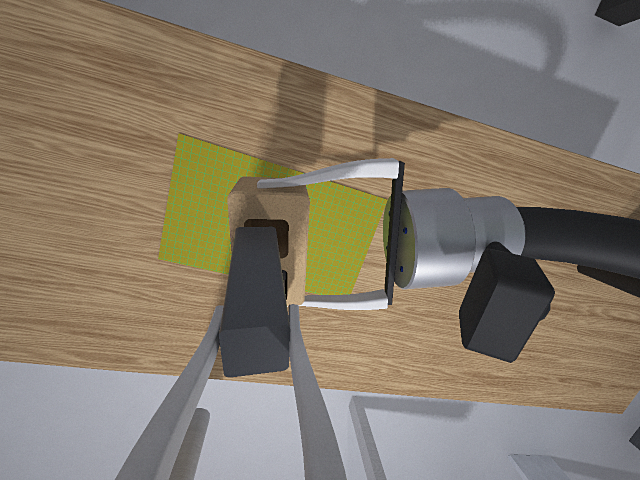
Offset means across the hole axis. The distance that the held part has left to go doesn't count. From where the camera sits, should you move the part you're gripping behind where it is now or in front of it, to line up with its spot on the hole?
In front

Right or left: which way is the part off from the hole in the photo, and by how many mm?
Left, 6.8 mm

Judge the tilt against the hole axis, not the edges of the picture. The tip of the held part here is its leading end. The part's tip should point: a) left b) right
b

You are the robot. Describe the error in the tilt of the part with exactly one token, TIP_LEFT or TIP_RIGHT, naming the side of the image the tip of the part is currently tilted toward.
TIP_LEFT
